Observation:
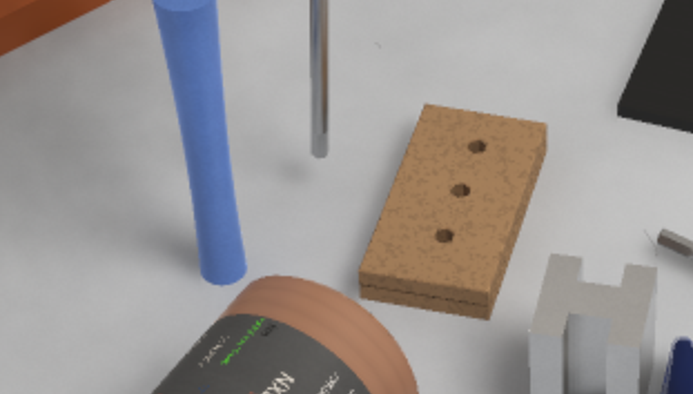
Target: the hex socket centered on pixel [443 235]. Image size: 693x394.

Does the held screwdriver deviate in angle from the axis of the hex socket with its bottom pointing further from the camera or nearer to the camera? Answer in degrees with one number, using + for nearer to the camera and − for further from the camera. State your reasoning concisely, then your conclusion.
Bottom at [320, 153]
50 mm back along its center line: [319, 18]
If it were straight, that would be at [305, 4]
The difference has a component of 13.9 px nearer to the camera
At about 2.71 px/mm, that's 13.9 / 2.71 = 5.1 mm
Its upper end leans asin(5.1 / 50) = 6° that way, so its bottom points further from the camera
Answer: -6
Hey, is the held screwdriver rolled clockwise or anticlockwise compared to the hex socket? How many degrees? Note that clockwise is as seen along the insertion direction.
Can't tell exactly from this view: probably between 32° clockwise and 7° anticlockwise. I'd look again from closer, or from another side.
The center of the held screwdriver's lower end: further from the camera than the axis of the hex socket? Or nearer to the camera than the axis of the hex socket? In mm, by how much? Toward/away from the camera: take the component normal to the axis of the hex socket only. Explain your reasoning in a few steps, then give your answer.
Bottom at [320, 153], hex socket at [443, 235]
Gap along the axis ≈ 1.3 mm
Pushed straight in, it lands at [320, 156]
Its miss has a component of 86.7 px further from the camera
Scale that way ≈ 2.79 px/mm
Offset = 86.7 / 2.79 = 31.1 mm
Answer: 31.1 mm further
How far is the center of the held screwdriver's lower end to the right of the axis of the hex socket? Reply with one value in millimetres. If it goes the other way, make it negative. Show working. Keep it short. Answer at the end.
Bottom at [320, 153], hex socket at [443, 235]
Gap along the axis ≈ 1.3 mm
Pushed straight in, it lands at [320, 156]
Its miss has a component of 117.1 px to the left
Scale that way ≈ 3.99 px/mm
Offset = 117.1 / 3.99 = 29.3 mm
Answer: -29.3
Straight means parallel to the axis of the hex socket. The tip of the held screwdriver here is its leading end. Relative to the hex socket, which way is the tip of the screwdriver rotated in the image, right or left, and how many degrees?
Left, 4 degrees
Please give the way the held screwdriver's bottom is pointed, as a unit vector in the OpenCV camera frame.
[-0.13, 0.62, 0.78]
